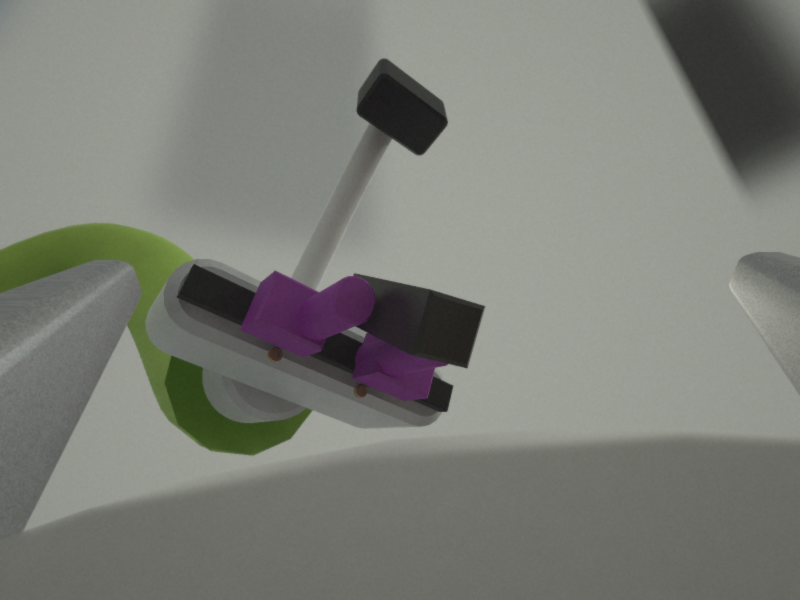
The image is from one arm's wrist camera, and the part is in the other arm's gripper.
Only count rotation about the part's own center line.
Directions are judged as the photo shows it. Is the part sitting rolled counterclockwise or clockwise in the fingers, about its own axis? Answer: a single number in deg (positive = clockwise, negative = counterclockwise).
-10.8

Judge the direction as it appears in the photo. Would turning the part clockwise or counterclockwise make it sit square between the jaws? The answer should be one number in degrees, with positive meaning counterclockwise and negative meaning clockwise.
-10.8
